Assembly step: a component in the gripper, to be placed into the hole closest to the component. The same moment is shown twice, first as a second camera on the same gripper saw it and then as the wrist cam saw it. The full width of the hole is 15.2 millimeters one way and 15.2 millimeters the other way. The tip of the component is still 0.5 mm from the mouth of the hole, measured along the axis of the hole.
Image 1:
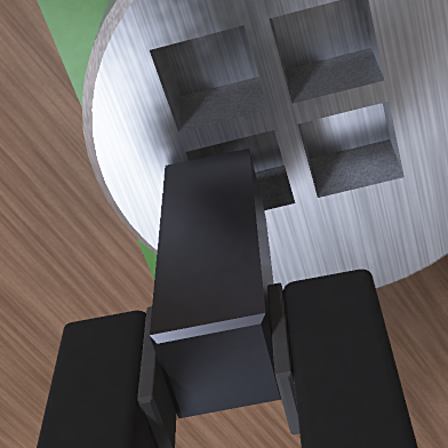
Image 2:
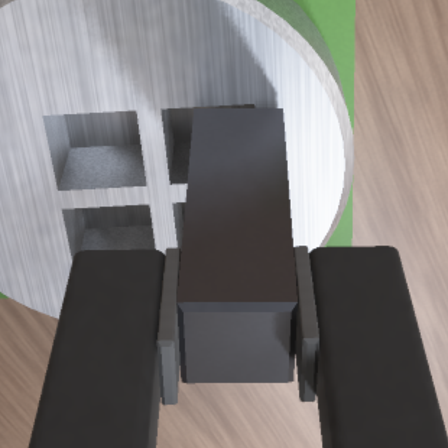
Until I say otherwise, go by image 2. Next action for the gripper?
Tilt the component's rear end 2° nearer to the camera, pivoting on its tip. Roll it 3° anticlockwise, as seen from its rear end. Move the component 4.6 mm to the left and 1.2 mm further from the camera. Then guide it straight in.

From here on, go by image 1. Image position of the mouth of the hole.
[241, 178]

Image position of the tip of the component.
[216, 190]

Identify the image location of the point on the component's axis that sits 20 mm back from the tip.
[218, 261]

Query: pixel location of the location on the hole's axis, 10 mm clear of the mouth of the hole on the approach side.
[243, 212]

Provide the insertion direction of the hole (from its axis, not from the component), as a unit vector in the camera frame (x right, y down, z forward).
[-0.03, -0.49, 0.87]

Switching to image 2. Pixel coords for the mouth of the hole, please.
[211, 145]

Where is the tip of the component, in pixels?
[238, 141]

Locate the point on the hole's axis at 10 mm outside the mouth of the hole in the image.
[210, 181]

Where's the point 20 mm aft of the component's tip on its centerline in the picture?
[238, 223]

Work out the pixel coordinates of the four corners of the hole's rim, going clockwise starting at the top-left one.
[160, 109], [254, 103], [258, 179], [169, 184]

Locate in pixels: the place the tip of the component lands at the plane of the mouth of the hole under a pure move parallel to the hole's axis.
[238, 139]

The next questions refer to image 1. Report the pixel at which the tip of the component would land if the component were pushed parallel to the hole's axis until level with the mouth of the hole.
[216, 188]

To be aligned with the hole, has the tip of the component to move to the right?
Yes

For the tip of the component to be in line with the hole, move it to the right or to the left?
Right

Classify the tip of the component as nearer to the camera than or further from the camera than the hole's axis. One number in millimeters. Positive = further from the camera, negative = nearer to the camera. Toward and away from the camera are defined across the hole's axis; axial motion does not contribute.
+1.9

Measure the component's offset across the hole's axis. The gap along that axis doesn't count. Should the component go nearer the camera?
Yes

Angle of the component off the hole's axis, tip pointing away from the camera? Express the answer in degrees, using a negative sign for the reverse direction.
+2

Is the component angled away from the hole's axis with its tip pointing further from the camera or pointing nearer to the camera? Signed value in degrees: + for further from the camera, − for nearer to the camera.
+2

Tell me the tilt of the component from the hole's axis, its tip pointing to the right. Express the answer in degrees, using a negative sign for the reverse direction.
0
